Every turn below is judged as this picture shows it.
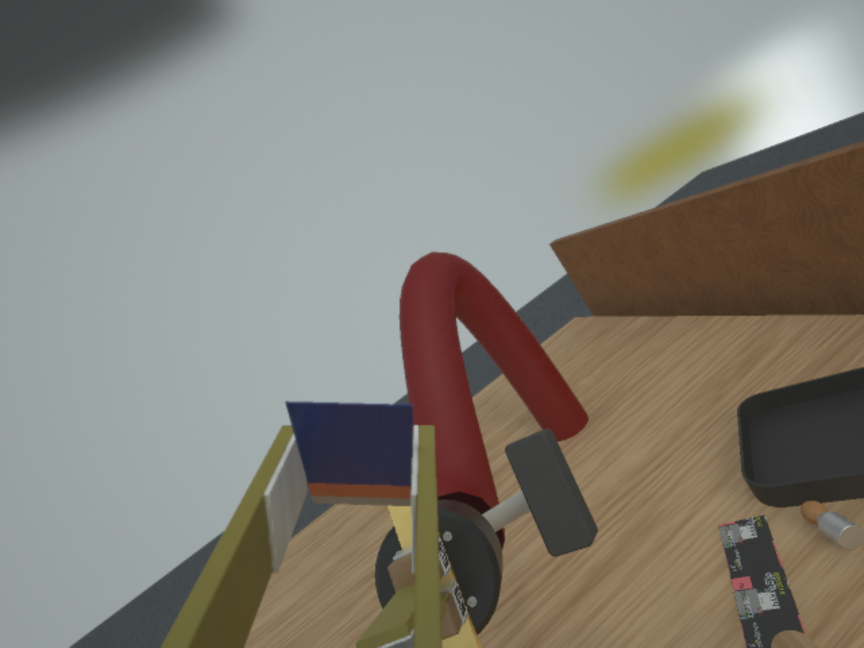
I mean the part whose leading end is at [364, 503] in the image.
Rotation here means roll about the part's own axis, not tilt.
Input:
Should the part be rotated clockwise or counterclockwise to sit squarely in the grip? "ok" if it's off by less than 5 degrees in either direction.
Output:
ok
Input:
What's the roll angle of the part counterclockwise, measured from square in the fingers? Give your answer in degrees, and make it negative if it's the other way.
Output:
-2
